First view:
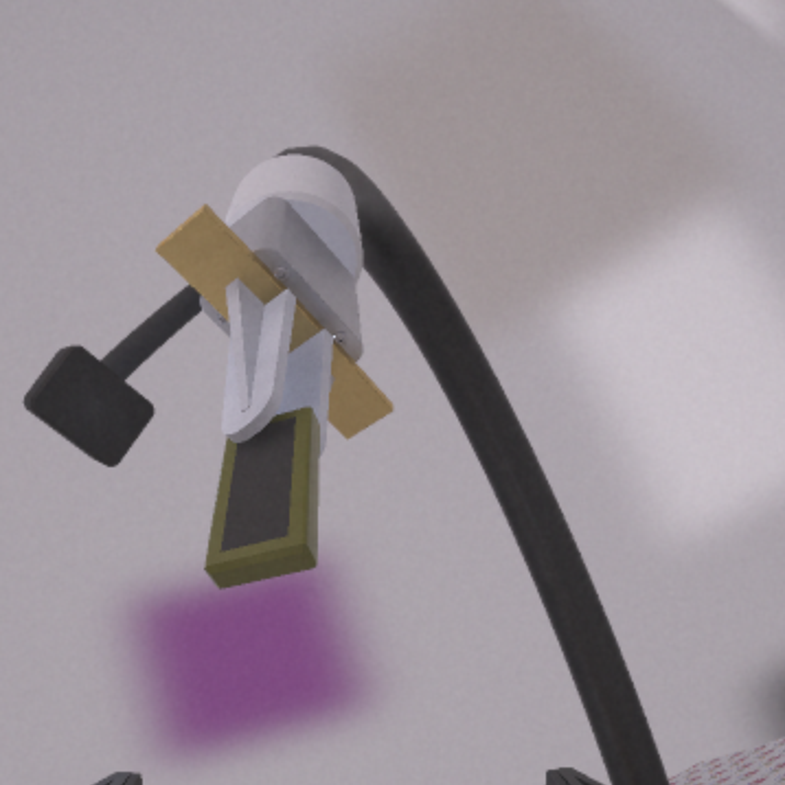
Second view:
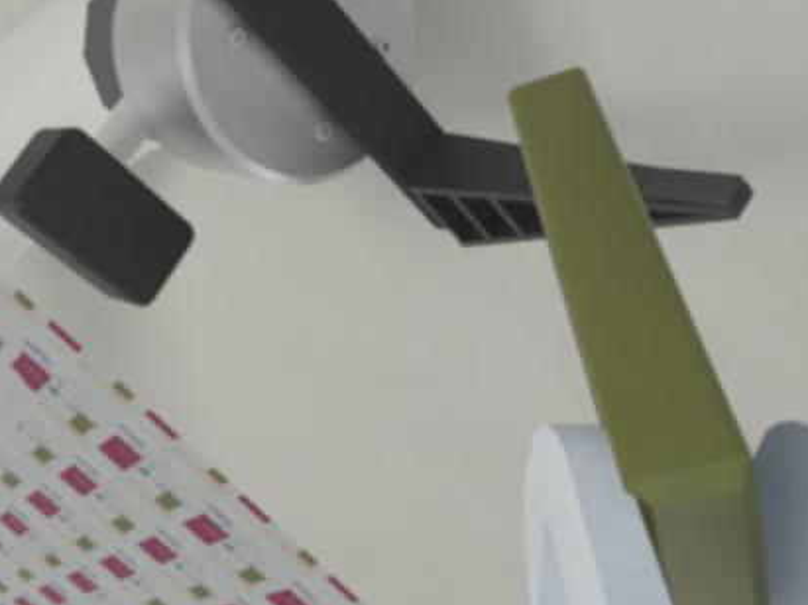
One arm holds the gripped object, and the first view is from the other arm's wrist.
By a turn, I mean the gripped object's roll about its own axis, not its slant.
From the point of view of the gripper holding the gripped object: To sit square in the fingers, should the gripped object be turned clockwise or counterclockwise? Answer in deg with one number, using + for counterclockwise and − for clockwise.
-20
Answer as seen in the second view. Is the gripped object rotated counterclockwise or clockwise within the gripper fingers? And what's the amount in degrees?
20° counterclockwise
